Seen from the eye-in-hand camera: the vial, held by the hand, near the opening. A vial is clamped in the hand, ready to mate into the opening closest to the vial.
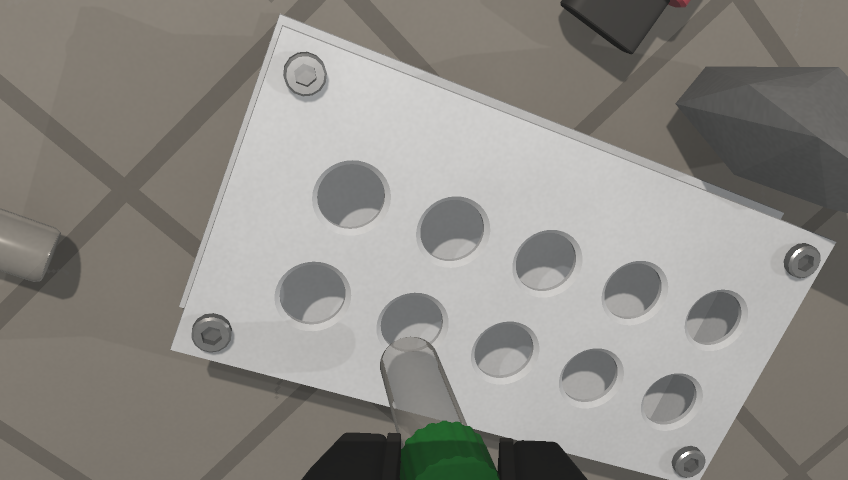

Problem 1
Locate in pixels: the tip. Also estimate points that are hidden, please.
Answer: x=408, y=361
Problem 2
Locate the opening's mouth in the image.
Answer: x=412, y=326
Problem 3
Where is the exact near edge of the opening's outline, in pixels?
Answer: x=403, y=299
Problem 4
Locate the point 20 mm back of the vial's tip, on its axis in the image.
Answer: x=428, y=421
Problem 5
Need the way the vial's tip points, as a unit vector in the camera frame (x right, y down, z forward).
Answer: [-0.17, -0.31, 0.93]
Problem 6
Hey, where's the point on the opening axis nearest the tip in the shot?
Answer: x=420, y=346
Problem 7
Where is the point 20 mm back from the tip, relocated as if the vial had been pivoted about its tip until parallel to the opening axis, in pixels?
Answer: x=430, y=426
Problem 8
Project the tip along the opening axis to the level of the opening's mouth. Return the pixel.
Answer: x=401, y=340
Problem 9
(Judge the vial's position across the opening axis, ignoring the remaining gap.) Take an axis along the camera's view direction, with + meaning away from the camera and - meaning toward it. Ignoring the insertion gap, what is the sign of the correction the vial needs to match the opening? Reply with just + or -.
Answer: -
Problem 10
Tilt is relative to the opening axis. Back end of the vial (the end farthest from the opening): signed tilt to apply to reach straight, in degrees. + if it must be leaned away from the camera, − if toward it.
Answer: 2.6°
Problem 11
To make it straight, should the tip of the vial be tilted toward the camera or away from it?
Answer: The tip should be tilted 2.6° toward the camera.
